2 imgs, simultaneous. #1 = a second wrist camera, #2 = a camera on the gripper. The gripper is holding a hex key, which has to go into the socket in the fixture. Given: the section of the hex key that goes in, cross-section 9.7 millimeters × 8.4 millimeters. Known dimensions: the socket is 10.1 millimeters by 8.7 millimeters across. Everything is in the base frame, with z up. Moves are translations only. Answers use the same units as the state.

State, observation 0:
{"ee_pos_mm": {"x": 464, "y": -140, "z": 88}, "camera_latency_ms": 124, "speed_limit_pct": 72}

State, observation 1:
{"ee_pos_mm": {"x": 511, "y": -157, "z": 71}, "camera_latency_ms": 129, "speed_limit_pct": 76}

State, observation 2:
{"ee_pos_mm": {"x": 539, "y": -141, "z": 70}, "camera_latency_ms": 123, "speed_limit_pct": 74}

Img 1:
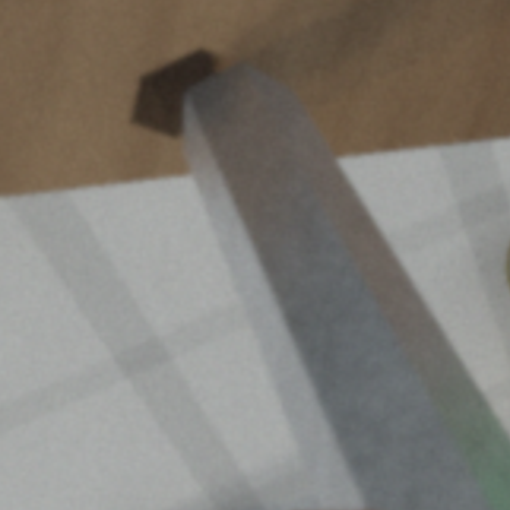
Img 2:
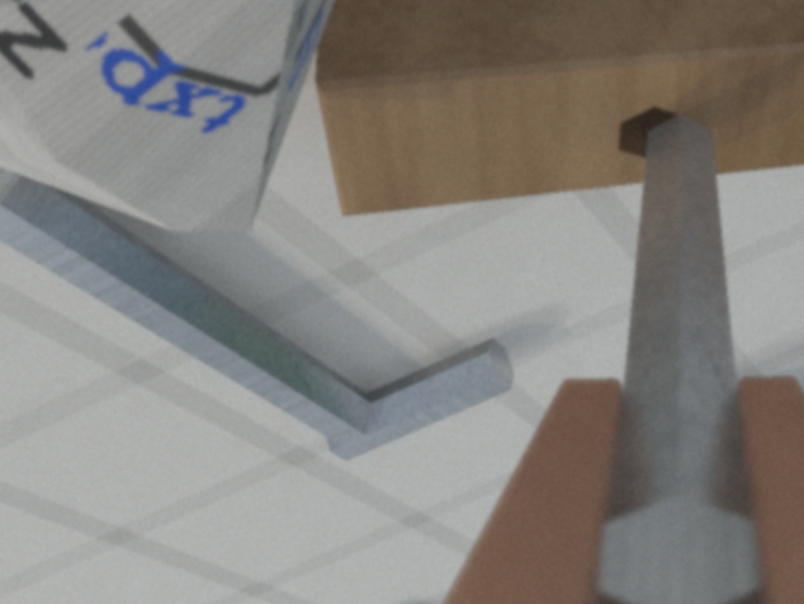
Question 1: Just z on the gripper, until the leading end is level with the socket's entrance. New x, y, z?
{"x": 539, "y": -141, "z": 68}
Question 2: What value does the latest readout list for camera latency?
123 ms
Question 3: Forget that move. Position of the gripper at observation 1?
{"x": 511, "y": -157, "z": 71}
